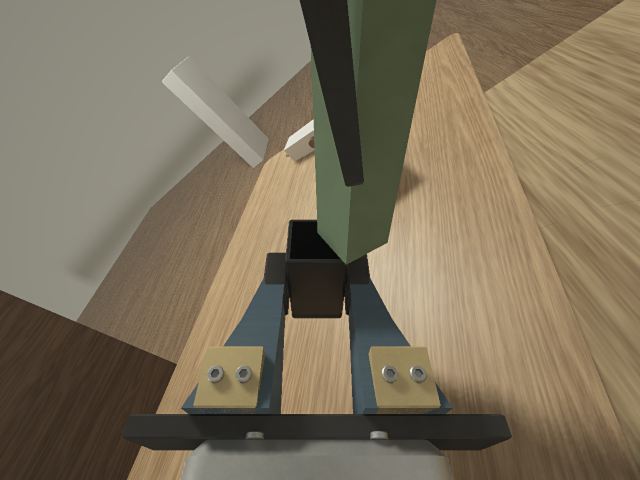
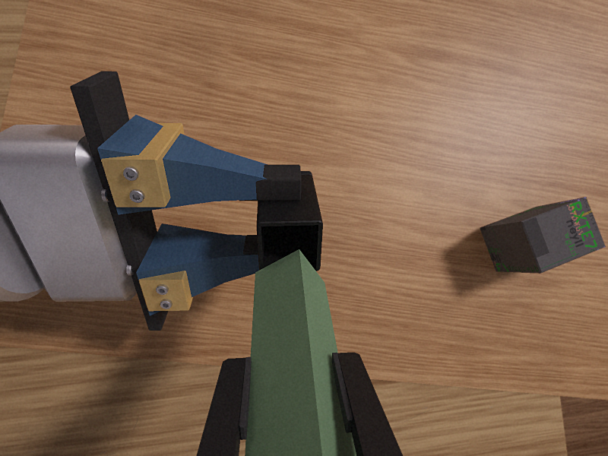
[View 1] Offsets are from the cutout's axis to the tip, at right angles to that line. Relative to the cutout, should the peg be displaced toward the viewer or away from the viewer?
Toward the viewer
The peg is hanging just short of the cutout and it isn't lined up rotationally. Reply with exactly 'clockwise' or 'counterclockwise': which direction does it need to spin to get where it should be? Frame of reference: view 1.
clockwise
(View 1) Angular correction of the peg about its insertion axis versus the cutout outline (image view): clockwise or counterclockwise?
clockwise
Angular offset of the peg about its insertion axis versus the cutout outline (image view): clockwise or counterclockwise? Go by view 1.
counterclockwise
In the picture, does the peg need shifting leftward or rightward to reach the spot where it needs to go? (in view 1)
It needs shifting leftward.
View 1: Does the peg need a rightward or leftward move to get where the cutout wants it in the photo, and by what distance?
Leftward, 13 mm
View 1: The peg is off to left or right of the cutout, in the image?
Right
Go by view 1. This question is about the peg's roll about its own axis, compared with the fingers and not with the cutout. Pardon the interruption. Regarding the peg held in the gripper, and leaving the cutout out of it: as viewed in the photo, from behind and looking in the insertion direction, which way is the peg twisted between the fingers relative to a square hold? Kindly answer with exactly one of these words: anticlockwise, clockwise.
anticlockwise
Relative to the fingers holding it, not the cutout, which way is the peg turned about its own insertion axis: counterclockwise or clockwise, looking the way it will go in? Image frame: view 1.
Counterclockwise
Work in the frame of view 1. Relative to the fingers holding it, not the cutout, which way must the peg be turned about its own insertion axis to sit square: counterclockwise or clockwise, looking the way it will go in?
Clockwise
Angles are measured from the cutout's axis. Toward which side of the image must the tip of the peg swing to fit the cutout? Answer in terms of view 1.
Left
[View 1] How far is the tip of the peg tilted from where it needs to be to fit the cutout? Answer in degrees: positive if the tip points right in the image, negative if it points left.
+2°
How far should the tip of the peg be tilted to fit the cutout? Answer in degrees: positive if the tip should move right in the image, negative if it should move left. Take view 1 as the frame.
-2°
